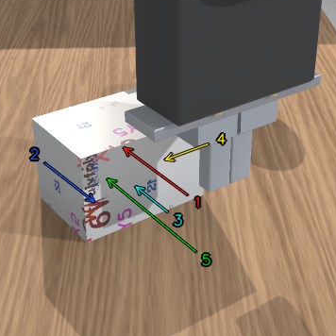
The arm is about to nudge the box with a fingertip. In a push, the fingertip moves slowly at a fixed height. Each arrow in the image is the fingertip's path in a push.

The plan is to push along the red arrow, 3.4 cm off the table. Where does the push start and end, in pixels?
From (187, 194) to (124, 148)

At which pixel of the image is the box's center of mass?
(120, 157)

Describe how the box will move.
It slides along with almost no turn.
